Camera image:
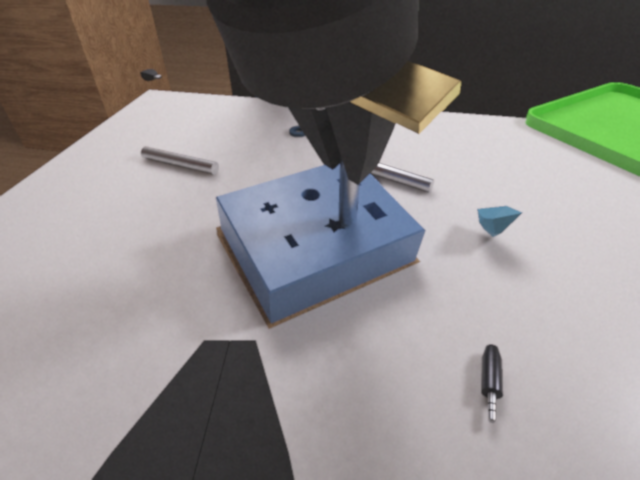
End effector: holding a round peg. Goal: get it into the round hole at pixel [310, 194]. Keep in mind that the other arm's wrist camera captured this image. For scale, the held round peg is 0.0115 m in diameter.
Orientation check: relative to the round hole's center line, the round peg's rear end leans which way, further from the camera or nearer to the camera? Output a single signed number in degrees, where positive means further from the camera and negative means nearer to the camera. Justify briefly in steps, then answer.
Tip at (347, 217)
20 mm back along its center line: (349, 193)
If it were straight, that would be at (351, 192)
The difference has a component of 0.9 px nearer to the camera
At about 1.13 px/mm, that's 0.9 / 1.13 = 0.8 mm
Its rear end leans asin(0.8 / 20) = 2° that way, so its tip points further from the camera
=> -2
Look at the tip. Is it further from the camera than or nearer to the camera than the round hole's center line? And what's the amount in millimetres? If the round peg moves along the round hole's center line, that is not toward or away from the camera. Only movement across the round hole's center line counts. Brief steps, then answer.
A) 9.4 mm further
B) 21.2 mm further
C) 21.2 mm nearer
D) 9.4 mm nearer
Tip at (347, 217), round hole at (310, 194)
Gap along the axis ≈ 2.4 mm
Pushed straight in, it lands at (347, 220)
Its miss has a component of 22.7 px nearer to the camera
Scale that way ≈ 1.07 px/mm
Offset = 22.7 / 1.07 = 21.2 mm
=> C
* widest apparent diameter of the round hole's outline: 18 px
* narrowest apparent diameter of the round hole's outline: 12 px
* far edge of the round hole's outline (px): (311, 188)
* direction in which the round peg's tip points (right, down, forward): [0.02, 0.67, 0.74]
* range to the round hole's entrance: 26.1 cm
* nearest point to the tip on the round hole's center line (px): (310, 191)
